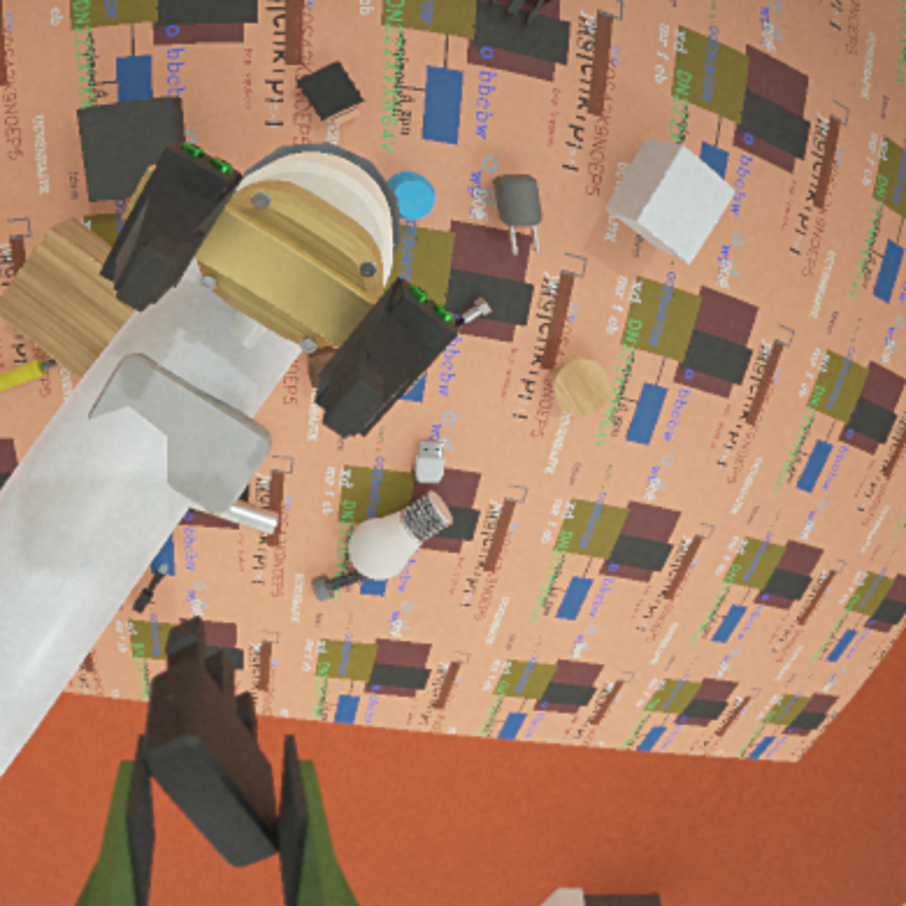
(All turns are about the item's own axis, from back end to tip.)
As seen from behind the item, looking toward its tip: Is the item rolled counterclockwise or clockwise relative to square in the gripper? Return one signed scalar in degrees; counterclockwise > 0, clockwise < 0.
30
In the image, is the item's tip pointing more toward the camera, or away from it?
Away
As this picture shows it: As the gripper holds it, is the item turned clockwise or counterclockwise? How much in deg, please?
30 degrees counterclockwise
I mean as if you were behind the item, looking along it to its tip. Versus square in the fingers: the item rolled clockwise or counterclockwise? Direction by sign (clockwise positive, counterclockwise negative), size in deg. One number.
-30
